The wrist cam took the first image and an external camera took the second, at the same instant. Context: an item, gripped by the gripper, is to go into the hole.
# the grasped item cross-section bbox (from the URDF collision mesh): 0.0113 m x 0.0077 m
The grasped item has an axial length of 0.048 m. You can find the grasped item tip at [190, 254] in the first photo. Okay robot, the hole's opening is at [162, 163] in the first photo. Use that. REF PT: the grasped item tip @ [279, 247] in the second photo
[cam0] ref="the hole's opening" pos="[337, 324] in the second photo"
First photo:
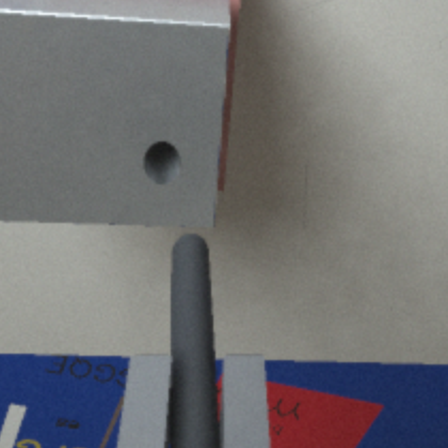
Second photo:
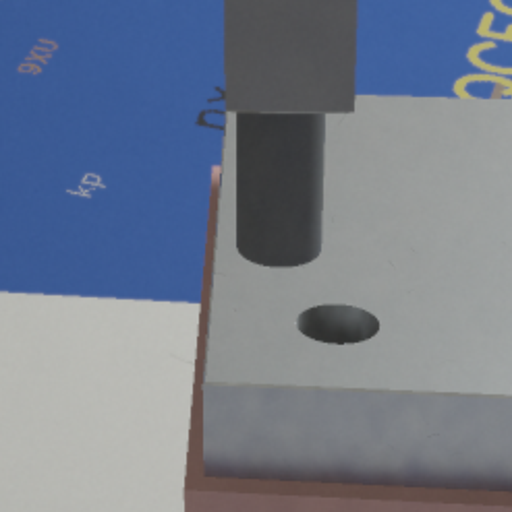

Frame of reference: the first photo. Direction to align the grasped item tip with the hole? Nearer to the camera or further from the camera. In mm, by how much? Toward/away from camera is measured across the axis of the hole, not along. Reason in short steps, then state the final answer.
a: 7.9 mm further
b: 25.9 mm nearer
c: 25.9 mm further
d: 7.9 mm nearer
The first photo: tip at [190, 254], hole at [162, 163]
The second photo: tip at [279, 247], hole at [337, 324]
Let g be the gap along the axis, d the offset away from the first photo's camera, and s the offset to the right in the first photo
s ≈ 7.8 mm
In the first photo it looks 17.9 mm out along the axis: 0.58 g + 0.82 d - 0.04 s = 17.9
In the second photo it looks 9.7 mm out along the axis: 0.74 g + 0.01 d - 0.68 s = 9.7
Solving: g = 20.2 mm, d = 7.9 mm
Answer: d
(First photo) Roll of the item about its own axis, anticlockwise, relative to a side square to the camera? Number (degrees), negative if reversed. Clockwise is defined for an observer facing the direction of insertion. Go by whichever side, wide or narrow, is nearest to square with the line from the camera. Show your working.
Across its tip, its midline runs from [171, 255] to [208, 254]
Square to the camera, that would run from [171, 256] to [208, 253]
So it's rolled about 2° clockwise
Answer: -2
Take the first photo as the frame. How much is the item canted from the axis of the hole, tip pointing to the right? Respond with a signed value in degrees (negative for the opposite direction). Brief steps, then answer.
Tip at [190, 254]
30 mm back along its center line: [193, 381]
If it were straight, that would be at [183, 382]
The difference has a component of 9.8 px to the right
At about 6.03 px/mm, that's 9.8 / 6.03 = 1.6 mm
Its tail end leans asin(1.6 / 30) = 3° that way, so its tip points to the left
Answer: -3
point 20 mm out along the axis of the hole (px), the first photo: [154, 221]
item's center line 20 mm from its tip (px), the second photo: [280, 133]
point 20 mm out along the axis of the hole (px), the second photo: [341, 214]
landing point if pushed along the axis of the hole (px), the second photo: [277, 358]
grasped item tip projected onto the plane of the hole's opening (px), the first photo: [193, 194]
